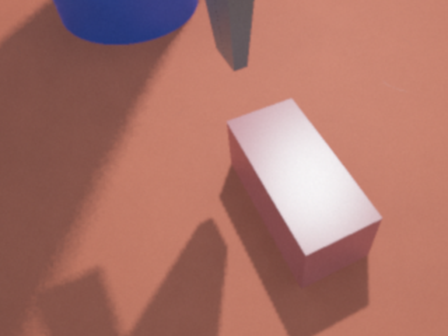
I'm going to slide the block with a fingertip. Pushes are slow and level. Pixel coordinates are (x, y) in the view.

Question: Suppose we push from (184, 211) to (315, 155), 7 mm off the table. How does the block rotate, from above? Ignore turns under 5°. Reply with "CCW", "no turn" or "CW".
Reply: CW
